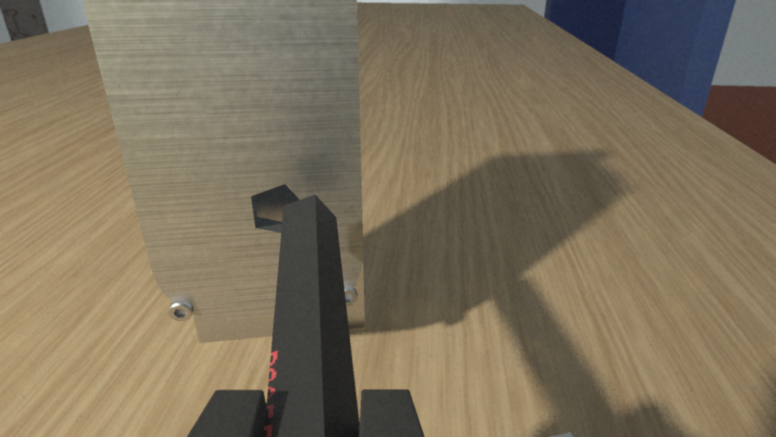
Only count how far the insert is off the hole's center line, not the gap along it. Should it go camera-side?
No.
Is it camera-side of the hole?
Yes.
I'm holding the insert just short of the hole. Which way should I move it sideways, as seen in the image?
Left.
